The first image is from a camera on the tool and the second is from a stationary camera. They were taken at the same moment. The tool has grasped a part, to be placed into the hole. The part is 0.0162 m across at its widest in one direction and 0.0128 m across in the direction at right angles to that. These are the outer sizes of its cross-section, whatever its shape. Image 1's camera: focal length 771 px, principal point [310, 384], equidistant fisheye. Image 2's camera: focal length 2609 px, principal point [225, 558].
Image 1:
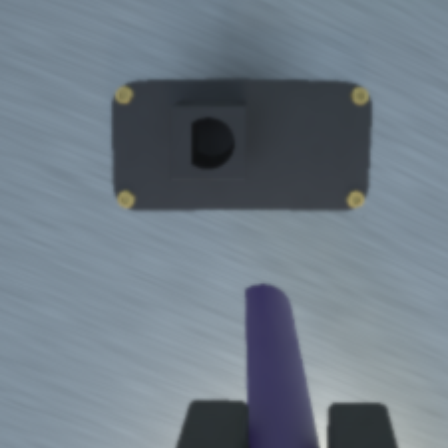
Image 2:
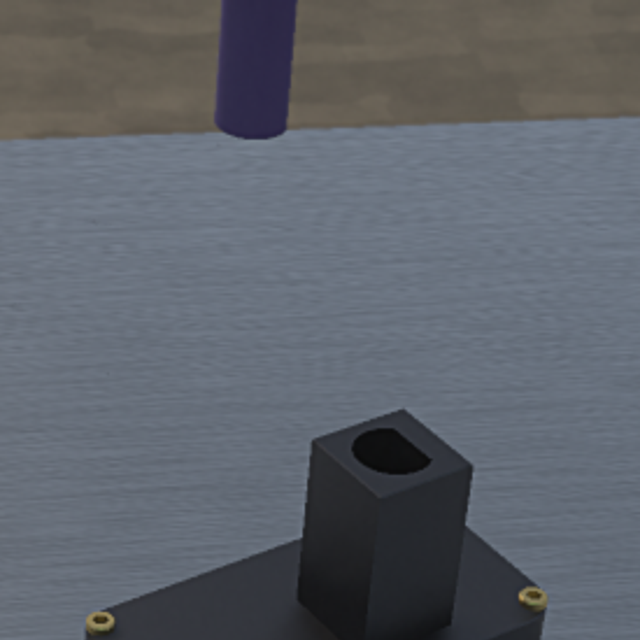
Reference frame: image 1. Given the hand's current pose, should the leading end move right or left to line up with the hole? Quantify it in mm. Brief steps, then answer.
Leading end at [262, 312], hole at [207, 143]
Gap along the axis ≈ 68.6 mm
Pushed straight in, it lands at [257, 251]
Its miss has a component of 46.4 px right
Scale that way ≈ 2.87 px/mm
Offset = 46.4 / 2.87 = 16.2 mm
=> Left, 16.2 mm
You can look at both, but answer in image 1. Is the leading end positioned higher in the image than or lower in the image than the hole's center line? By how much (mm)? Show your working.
Leading end at [262, 312], hole at [207, 143]
Gap along the axis ≈ 68.6 mm
Pushed straight in, it lands at [257, 251]
Its miss has a component of 109.5 px down in the image
Scale that way ≈ 2.79 px/mm
Offset = 109.5 / 2.79 = 39.2 mm
=> Lower, 39.2 mm
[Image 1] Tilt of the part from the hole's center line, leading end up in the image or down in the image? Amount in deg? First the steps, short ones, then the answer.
Leading end at [262, 312]
50 mm back along its center line: [268, 387]
If it were straight, that would be at [268, 387]
The difference has a component of 0.0 px down in the image
At about 4.3 px/mm, that's 0.0 / 4.3 = 0.0 mm
Its rear end leans asin(0.0 / 50) = 0° that way
=> 0°
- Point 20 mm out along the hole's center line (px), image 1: [205, 150]
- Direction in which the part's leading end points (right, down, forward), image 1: [-0.09, -0.41, 0.91]
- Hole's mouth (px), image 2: [392, 451]
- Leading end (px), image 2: [251, 122]
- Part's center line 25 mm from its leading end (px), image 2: [259, 15]
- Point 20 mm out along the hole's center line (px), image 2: [401, 376]
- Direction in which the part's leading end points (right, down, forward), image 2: [-0.06, 0.80, 0.60]
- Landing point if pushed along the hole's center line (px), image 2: [232, 388]
